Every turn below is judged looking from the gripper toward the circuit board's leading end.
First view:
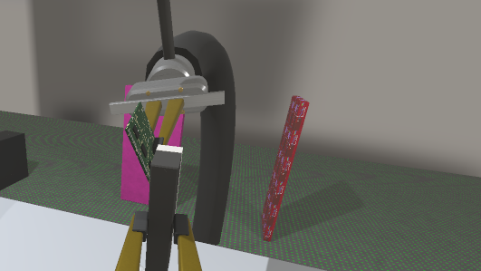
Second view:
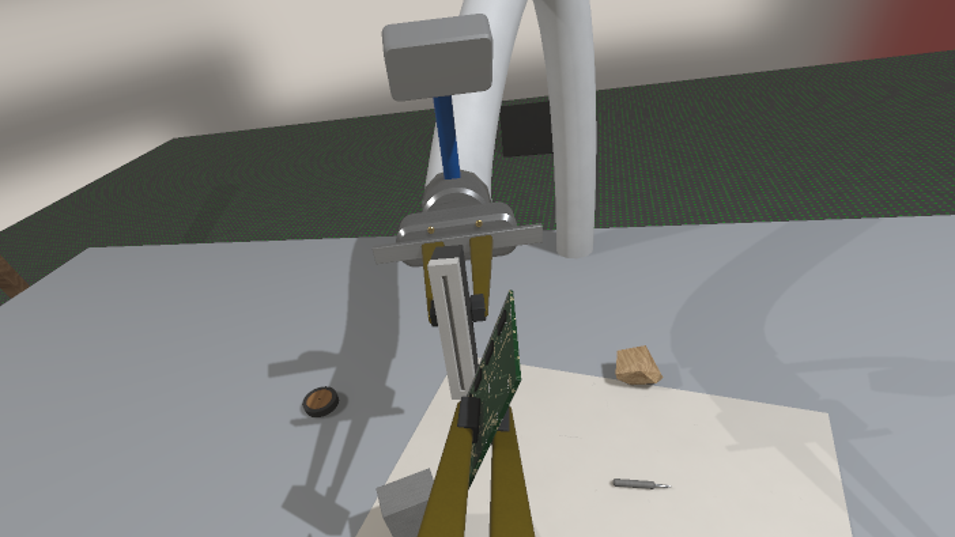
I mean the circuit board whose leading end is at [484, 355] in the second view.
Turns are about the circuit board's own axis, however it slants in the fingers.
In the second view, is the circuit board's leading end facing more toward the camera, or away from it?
Away
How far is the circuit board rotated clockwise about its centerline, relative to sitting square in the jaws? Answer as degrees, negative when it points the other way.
14
